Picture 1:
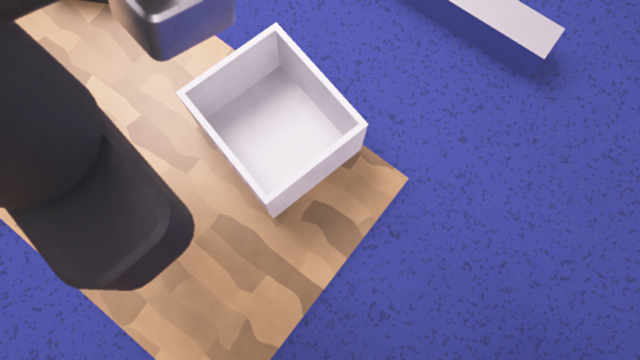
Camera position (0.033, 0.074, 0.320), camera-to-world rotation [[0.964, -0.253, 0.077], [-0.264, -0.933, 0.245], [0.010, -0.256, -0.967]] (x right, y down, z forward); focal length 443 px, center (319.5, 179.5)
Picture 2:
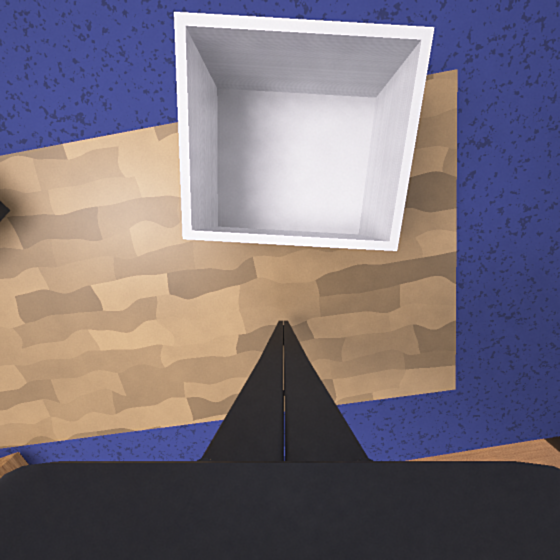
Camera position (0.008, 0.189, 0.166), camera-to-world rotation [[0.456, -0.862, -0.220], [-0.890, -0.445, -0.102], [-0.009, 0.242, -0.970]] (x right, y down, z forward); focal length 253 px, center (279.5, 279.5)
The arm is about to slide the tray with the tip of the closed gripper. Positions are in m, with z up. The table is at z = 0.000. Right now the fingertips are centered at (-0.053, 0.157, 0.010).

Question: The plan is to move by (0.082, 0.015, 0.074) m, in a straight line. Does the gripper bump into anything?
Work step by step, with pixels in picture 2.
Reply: Path of the gripper's tip: (283, 323) to (364, 181)
Height above the table: 0.010 m to 0.084 m
Nothing is in the way.
Answer: No.

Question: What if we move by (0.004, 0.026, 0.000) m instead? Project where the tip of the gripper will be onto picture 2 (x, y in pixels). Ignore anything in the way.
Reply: (250, 301)
